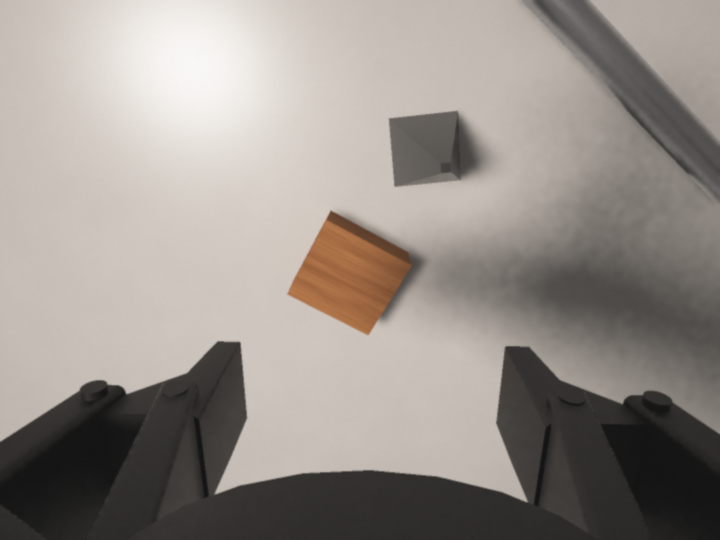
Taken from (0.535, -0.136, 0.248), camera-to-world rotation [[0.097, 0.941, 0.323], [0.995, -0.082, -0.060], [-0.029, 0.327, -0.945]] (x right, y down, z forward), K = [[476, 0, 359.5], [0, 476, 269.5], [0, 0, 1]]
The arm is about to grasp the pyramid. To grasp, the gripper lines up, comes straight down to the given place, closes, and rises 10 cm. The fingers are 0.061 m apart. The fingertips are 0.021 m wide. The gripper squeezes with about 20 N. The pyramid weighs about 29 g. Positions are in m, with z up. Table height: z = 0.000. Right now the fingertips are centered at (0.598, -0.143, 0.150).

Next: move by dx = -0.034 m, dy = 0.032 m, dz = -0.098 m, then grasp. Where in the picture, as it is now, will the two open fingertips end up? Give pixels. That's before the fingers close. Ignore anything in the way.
(369, 171) and (520, 172)

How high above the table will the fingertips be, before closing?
0.052 m

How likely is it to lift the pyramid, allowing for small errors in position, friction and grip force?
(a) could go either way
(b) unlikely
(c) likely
c
